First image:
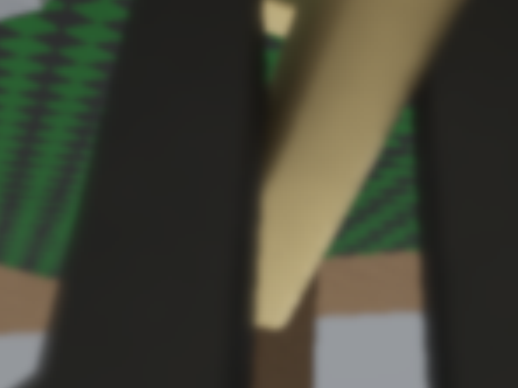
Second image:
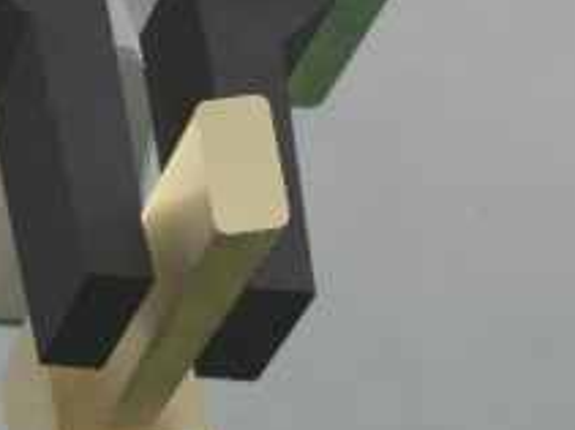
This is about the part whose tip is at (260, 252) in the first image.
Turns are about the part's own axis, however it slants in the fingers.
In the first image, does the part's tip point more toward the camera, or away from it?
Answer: Away

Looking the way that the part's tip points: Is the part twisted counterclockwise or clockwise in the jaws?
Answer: Clockwise
